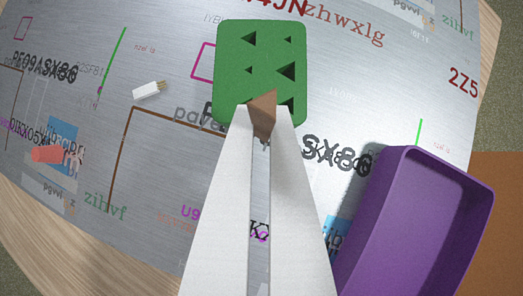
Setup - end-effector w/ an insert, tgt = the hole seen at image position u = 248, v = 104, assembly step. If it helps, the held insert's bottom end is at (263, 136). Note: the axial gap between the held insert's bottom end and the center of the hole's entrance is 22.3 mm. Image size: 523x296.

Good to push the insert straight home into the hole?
Not yet. Swing the insert's upper end 2° toward the bottom of the picture, pivoting on its leading end. Shift the insert 9.5 mm to the left and 21.6 mm toward the top of the picture. Then slide it straight in.
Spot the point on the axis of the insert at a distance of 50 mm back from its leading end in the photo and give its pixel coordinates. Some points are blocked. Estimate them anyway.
(264, 123)
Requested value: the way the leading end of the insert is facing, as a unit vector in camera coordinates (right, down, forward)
[0.00, 0.04, 1.00]
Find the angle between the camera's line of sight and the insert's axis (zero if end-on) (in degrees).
5°
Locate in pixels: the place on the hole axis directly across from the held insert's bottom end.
(245, 97)
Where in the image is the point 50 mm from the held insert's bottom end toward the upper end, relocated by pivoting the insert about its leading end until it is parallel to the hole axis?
(264, 128)
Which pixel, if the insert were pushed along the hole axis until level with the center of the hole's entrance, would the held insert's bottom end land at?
(263, 138)
